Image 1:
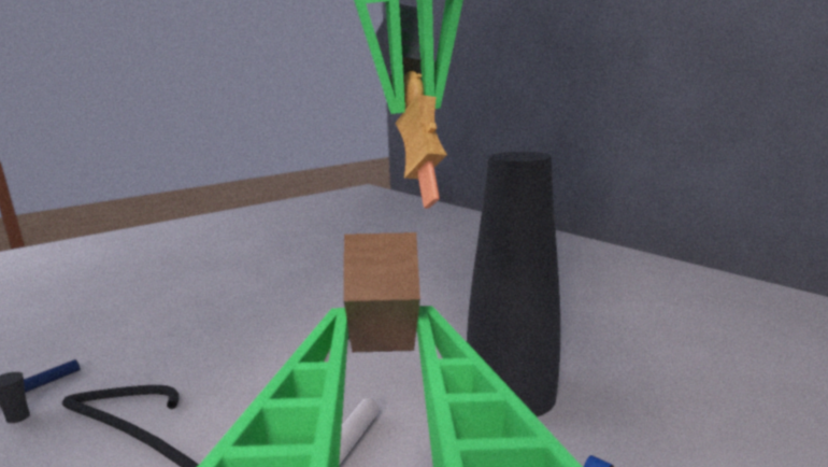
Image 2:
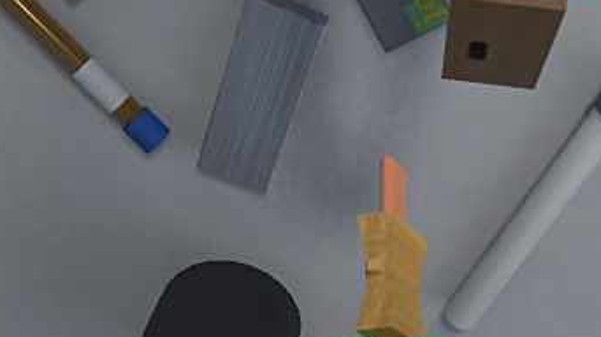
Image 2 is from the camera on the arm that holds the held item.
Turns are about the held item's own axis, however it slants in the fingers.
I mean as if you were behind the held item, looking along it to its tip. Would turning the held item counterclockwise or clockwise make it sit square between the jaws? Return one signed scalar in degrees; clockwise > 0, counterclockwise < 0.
23

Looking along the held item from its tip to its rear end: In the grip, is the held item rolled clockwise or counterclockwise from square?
Clockwise

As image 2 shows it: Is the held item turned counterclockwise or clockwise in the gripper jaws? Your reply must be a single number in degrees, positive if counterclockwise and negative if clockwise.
23

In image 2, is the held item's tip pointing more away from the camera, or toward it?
Away

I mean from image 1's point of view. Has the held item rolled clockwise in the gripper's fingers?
Yes
